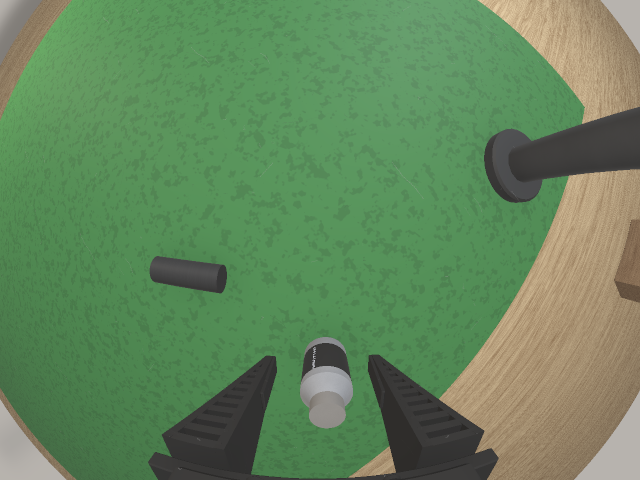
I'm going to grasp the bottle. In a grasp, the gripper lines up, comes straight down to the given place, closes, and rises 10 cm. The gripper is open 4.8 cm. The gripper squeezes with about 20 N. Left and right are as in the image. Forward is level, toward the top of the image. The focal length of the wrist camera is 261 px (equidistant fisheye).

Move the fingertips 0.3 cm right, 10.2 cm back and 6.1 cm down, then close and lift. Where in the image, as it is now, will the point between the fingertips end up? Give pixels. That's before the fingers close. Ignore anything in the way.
(325, 423)

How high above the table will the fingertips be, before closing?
7.8 cm

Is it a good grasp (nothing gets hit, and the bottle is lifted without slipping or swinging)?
No

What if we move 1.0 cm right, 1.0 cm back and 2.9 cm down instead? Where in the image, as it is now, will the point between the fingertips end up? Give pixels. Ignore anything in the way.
(337, 355)

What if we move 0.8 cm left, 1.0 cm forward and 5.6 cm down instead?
(311, 312)

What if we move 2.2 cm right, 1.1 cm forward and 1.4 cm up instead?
(370, 359)

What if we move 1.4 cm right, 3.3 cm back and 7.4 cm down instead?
(338, 353)

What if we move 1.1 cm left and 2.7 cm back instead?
(302, 403)

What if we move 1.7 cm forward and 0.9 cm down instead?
(322, 327)

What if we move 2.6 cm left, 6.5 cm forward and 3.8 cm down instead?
(279, 236)

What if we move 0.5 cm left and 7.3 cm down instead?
(315, 317)
